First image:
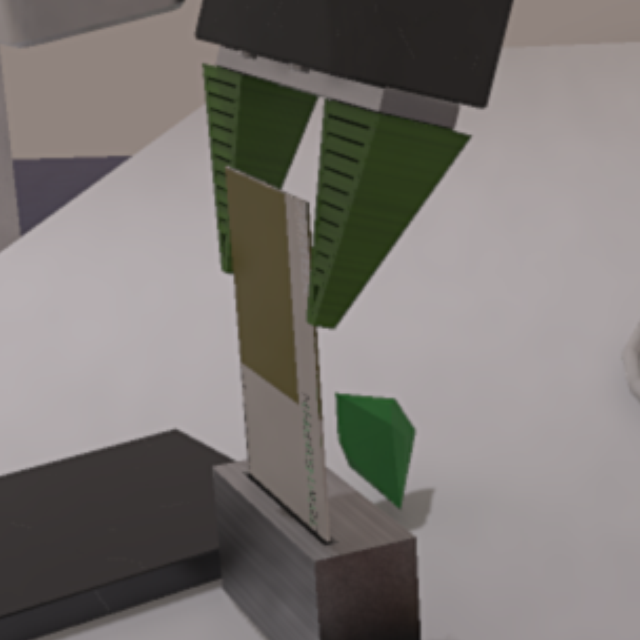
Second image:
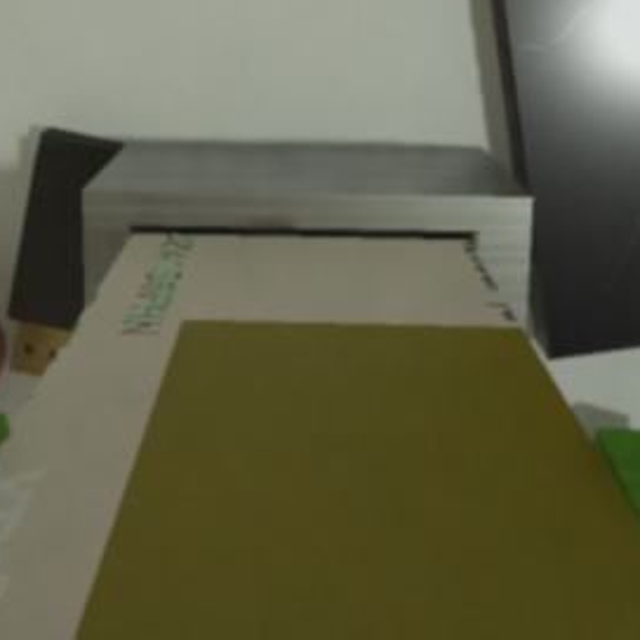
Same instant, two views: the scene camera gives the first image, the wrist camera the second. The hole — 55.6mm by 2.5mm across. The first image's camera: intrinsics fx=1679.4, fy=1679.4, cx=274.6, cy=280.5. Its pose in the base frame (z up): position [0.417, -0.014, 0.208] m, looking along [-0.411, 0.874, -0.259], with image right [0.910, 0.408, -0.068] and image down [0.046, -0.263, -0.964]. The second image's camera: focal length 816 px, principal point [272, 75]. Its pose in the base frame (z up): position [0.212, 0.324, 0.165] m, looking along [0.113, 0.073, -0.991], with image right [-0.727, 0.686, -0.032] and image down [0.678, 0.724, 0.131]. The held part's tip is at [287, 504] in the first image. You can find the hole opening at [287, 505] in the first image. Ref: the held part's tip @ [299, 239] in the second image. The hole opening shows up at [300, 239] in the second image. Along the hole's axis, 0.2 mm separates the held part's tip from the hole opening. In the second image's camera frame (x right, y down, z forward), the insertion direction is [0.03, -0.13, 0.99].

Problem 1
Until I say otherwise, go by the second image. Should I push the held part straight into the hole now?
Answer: Yes. It's lined up and straight, so guide it straight in.
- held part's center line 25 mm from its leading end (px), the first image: [280, 414]
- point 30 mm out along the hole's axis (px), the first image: [279, 396]
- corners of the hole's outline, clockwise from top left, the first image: [244, 472], [253, 470], [334, 542], [325, 544]
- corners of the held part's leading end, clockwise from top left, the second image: [141, 233], [459, 239], [459, 245], [141, 238]
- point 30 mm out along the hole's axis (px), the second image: [300, 318]
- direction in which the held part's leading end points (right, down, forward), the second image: [0.04, -0.13, 0.99]
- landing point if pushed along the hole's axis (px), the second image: [299, 238]
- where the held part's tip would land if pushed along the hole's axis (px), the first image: [287, 505]
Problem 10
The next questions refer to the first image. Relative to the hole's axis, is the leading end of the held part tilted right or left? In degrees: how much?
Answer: 0°
